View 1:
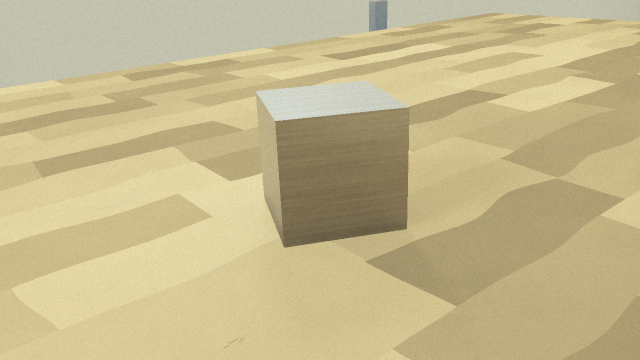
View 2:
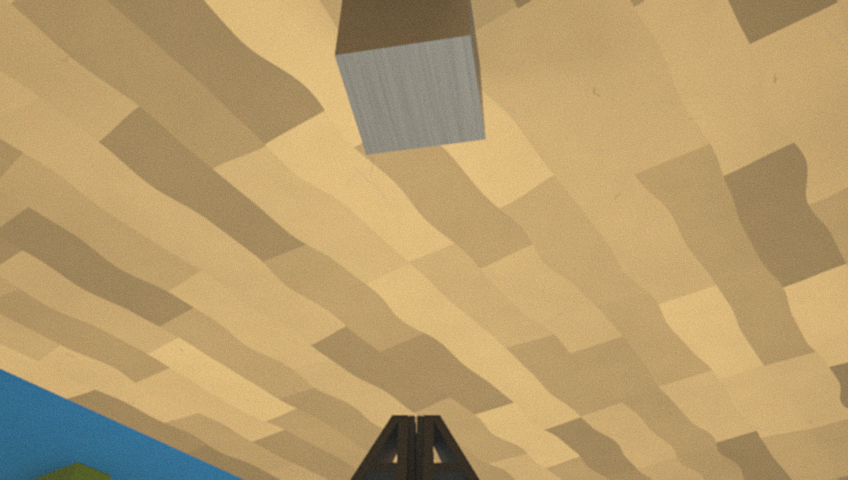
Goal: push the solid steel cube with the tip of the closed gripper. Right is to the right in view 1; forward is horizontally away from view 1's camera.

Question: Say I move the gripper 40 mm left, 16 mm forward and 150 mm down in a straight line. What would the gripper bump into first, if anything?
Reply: The solid steel cube
